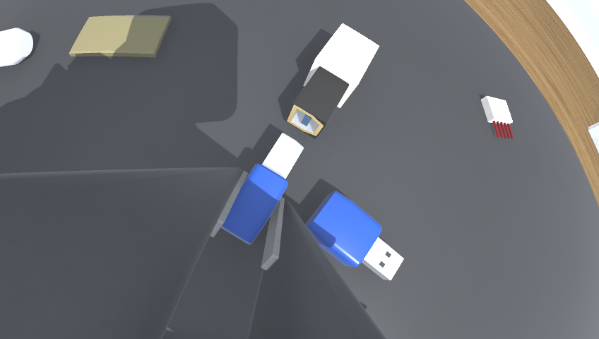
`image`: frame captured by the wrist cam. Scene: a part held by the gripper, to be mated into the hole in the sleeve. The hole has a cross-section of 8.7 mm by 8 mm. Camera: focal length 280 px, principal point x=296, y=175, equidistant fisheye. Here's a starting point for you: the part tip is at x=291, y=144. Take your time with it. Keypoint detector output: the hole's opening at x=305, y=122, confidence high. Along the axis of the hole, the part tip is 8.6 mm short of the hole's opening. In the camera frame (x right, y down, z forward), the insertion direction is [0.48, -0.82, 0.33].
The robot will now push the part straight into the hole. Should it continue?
Yes. It's lined up and straight, so guide it straight in.
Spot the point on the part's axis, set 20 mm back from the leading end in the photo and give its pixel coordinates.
x=255, y=203
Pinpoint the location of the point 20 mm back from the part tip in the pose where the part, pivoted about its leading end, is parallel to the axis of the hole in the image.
x=254, y=203
